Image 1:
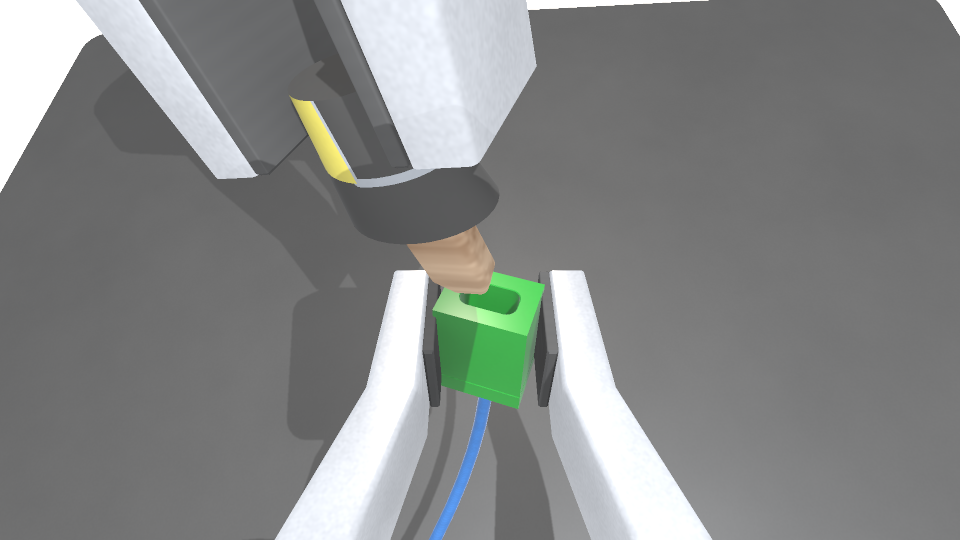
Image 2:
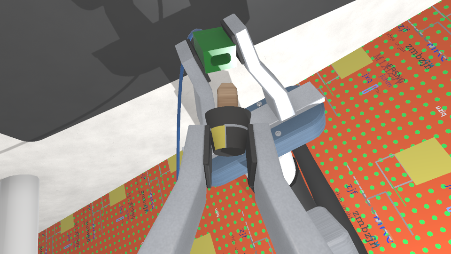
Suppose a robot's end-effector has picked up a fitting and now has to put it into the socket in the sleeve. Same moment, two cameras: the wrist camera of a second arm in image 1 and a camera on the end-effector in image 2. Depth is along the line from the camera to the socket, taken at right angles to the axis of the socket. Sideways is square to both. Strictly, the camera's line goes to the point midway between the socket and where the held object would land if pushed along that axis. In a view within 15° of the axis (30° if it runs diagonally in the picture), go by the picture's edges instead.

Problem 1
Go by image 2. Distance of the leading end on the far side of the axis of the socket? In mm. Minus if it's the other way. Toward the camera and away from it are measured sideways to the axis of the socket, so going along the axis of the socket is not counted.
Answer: 8.1

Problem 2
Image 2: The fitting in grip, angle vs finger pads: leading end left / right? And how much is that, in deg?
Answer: 0.0°

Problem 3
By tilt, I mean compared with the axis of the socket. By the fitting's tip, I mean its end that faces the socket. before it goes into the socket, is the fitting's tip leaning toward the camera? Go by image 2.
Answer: yes

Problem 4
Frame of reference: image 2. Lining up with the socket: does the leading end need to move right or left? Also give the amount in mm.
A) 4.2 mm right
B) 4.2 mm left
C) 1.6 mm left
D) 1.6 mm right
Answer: A

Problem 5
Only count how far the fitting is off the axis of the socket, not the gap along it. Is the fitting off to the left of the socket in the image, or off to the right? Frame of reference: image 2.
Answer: It's off to the left.

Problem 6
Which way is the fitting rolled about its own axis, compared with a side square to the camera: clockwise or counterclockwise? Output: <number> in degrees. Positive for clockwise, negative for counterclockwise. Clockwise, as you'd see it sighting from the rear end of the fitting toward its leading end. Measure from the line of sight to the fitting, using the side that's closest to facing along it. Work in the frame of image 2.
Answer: 1.1

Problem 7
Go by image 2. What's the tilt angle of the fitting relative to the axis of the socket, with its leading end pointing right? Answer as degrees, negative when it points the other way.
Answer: 20.6

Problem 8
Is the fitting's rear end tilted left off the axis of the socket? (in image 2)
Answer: Yes
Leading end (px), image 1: (471, 284)
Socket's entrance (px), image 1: (490, 297)
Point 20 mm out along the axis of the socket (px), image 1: (492, 221)
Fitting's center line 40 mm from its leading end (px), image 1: (354, 95)
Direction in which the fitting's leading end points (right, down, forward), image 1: [0.34, 0.58, 0.74]
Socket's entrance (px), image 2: (220, 59)
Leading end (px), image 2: (227, 84)
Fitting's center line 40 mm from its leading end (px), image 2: (229, 146)
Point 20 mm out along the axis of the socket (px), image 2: (231, 78)
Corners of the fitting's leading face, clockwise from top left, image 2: (220, 82), (232, 82), (232, 86), (221, 87)
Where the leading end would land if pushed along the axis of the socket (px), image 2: (220, 73)
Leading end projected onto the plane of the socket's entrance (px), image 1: (471, 329)
